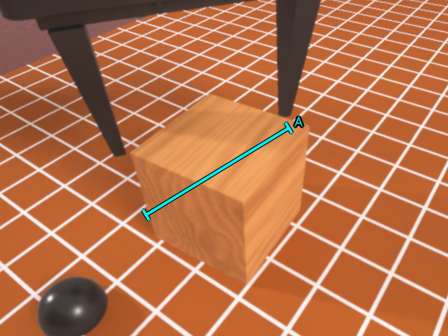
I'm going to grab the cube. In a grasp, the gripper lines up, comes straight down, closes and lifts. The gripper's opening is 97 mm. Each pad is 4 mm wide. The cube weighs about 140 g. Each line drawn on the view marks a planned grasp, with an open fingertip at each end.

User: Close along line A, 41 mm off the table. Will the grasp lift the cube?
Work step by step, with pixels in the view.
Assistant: Open fingertips: (146, 214) and (288, 127)
Way in: clear.
The fingers overlap it by 20 mm from their tips.
Width at the pads: 64 mm
Once gripped, the pads press on it about 15° from head-on.
Weight: about 140 g
Center of mass: (227, 185), 3 mm horizontally from the middle of where it's gripped
The pads can hold that.
Answer: Yes.
